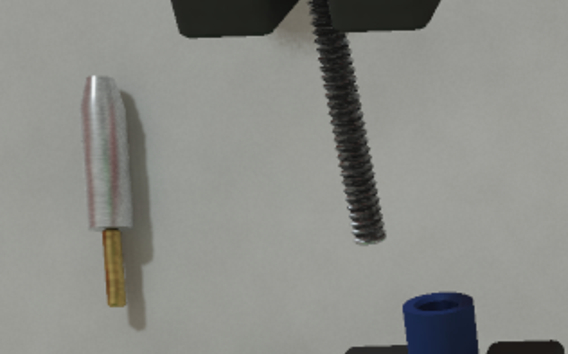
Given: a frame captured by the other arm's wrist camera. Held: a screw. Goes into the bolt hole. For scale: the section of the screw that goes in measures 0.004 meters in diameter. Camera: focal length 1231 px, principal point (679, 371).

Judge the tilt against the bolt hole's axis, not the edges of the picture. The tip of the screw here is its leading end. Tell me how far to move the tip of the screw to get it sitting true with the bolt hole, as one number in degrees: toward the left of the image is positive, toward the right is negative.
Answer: 3.1°

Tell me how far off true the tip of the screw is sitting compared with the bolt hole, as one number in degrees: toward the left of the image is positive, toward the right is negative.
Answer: -3.1°

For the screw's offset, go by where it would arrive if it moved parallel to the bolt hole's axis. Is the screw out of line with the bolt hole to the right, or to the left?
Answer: left

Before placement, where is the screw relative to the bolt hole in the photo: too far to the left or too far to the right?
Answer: It's too far to the left.

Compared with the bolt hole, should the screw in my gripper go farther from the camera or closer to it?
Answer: It should go farther from the camera.

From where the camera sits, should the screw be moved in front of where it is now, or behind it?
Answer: behind

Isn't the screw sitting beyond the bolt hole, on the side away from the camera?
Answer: No
